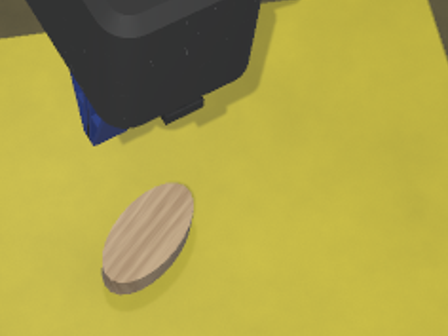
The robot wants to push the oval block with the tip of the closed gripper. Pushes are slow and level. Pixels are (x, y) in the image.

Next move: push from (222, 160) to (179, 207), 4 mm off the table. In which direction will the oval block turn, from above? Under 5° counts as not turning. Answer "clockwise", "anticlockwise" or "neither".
neither
